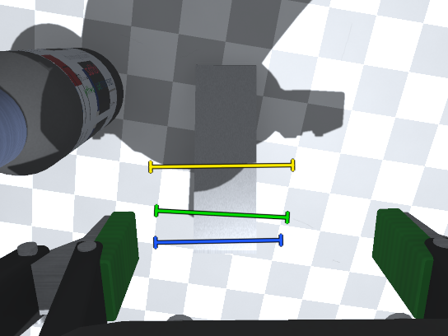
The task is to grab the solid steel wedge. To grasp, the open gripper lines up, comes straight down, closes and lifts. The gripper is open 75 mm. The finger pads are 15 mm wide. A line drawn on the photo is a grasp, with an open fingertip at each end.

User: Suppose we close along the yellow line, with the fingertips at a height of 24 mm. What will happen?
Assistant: It's held firmly, and lifts cleanly.
